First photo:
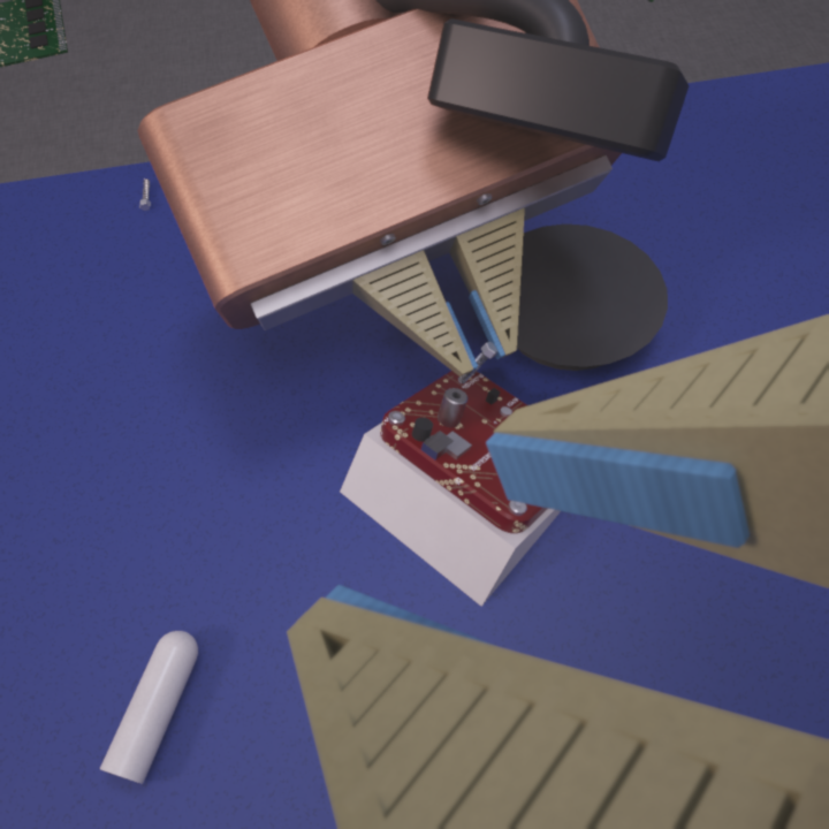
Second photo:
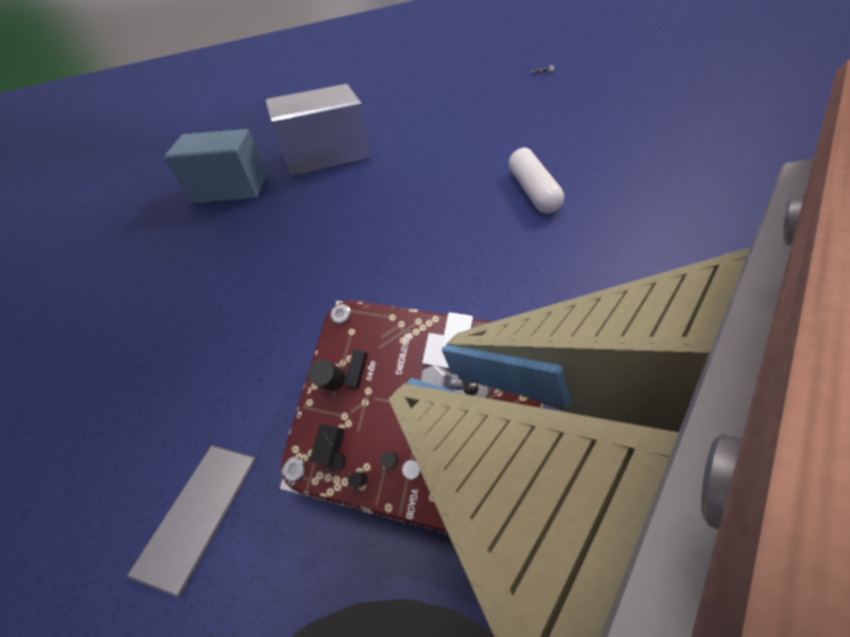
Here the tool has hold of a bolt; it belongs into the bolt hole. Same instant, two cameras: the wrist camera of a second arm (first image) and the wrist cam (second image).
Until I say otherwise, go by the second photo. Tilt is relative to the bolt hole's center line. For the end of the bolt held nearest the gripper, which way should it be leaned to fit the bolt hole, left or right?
right

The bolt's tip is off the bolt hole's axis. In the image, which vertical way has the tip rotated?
Up

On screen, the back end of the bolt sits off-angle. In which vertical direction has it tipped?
Down
